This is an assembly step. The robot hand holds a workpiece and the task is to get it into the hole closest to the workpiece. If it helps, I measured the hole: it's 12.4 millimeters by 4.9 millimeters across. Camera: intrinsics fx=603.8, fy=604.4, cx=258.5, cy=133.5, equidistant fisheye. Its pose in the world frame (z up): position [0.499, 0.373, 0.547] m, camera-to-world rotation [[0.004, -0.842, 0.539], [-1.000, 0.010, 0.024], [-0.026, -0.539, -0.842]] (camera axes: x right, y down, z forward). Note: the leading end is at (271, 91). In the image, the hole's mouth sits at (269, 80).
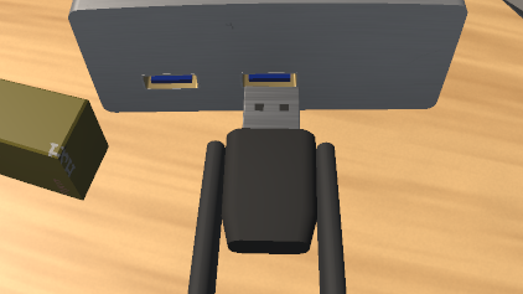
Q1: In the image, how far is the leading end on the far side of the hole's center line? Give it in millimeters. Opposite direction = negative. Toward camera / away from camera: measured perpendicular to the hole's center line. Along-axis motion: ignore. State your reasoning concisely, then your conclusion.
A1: Leading end at (271, 91), hole at (269, 80)
Gap along the axis ≈ 4.6 mm
Pushed straight in, it lands at (271, 75)
Its miss has a component of 4.8 px nearer to the camera
Scale that way ≈ 2.71 px/mm
Offset = 4.8 / 2.71 = 1.8 mm
Answer: -1.8
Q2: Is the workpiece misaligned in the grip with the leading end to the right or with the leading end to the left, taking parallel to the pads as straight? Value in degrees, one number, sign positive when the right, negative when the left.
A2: 0
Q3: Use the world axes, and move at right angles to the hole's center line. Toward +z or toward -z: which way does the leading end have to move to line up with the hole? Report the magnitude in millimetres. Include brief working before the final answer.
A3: Move to the right ≈ -0.5 mm, along [0.00, -1.00, -0.01]
Move further from the camera ≈ 1.8 mm, along [0.00, 0.01, -1.00]
z: -0.5 × -0.01 + 1.8 × -1.0 = -1.8 mm
Answer: 1.8 mm -z
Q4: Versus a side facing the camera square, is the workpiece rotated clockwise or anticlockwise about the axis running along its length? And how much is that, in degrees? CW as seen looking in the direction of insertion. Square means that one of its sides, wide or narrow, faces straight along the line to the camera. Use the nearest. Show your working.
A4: Across its leading end, its midline runs from (244, 91) to (299, 92)
Square to the camera, that would run from (244, 91) to (299, 92)
So it's rolled about 0°
Answer: 0 degrees
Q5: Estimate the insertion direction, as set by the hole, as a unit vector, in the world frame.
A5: [1.00, 0.00, 0.00]
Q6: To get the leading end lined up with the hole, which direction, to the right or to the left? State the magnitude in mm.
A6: 0.5 mm left
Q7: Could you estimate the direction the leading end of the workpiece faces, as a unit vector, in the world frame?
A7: [1.00, -0.02, 0.01]
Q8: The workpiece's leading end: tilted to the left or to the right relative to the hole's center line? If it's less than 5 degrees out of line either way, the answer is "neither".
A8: neither
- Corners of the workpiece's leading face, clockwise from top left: (244, 85), (299, 86), (298, 98), (245, 97)
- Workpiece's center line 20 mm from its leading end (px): (270, 171)
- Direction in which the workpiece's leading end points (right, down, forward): [0.03, -0.85, 0.53]
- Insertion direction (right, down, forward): [0.00, -0.84, 0.54]
